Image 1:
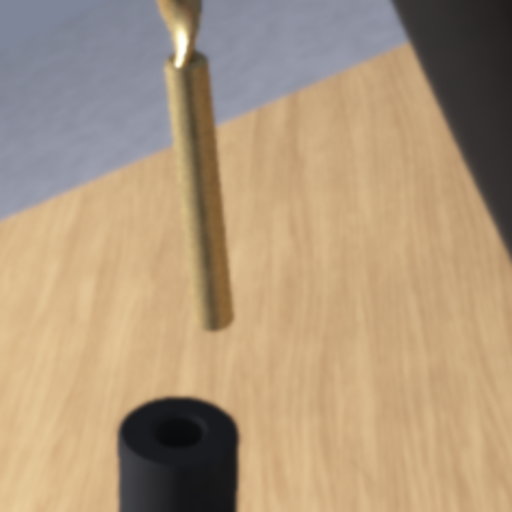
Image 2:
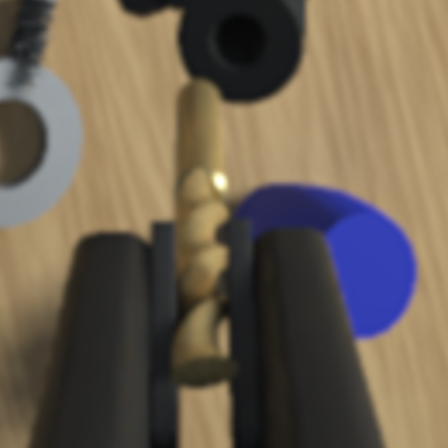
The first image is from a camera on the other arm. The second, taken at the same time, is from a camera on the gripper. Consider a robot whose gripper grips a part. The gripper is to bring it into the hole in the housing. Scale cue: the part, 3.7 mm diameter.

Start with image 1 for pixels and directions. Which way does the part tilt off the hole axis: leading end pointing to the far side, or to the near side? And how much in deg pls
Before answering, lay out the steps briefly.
Leading end at (214, 322)
20 mm back along its center line: (193, 130)
If it were straight, that would be at (217, 122)
The difference has a component of 6.7 px to the near side
At about 4.43 px/mm, that's 6.7 / 4.43 = 1.5 mm
Its rear end leans asin(1.5 / 20) = 4° that way, so its leading end points to the far side
=> 4 degrees to the far side

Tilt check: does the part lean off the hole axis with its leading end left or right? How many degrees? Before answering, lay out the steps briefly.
Leading end at (214, 322)
20 mm back along its center line: (193, 130)
If it were straight, that would be at (217, 122)
The difference has a component of 23.8 px left
At about 11.49 px/mm, that's 23.8 / 11.49 = 2.1 mm
Its rear end leans asin(2.1 / 20) = 6° that way, so its leading end points right
=> 6 degrees right
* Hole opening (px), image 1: (178, 429)
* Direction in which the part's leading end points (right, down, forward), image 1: [0.10, 0.91, 0.41]
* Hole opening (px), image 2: (240, 41)
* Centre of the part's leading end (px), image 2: (197, 101)
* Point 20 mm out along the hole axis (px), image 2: (228, 121)
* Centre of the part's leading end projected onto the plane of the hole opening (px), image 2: (206, 56)
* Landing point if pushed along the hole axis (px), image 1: (213, 427)
